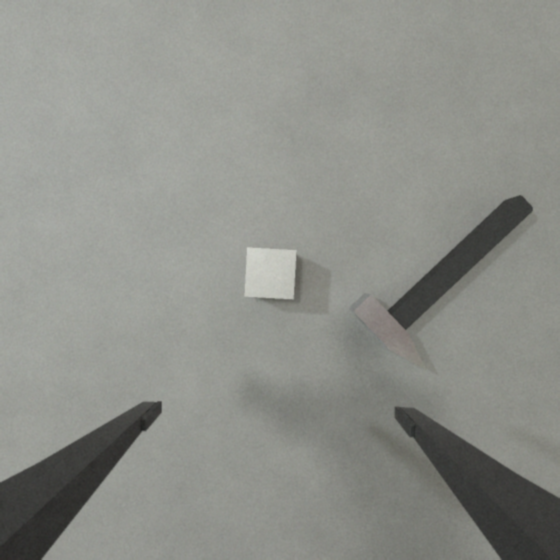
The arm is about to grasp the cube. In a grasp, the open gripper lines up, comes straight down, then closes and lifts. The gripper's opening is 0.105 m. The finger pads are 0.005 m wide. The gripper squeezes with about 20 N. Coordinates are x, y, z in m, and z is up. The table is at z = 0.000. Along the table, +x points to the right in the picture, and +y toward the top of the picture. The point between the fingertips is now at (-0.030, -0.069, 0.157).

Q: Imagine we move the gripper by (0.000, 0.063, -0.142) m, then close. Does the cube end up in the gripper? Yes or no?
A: Yes

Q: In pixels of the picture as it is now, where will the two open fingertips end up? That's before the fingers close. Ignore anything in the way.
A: (221, 269) and (338, 271)

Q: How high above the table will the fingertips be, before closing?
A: 0.015 m

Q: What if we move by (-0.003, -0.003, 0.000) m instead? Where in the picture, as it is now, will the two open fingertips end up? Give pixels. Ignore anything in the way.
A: (155, 412) and (386, 417)

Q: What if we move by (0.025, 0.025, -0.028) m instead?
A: (227, 339) and (422, 343)

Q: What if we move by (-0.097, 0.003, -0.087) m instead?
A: (74, 351) and (218, 354)

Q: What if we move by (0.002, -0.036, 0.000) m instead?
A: (167, 483) and (397, 488)

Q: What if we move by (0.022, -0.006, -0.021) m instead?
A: (220, 400) and (421, 404)

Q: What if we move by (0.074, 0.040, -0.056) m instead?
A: (313, 304) and (481, 308)

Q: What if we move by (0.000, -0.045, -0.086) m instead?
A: (207, 417) and (351, 420)

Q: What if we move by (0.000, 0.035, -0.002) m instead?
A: (163, 328) and (393, 333)
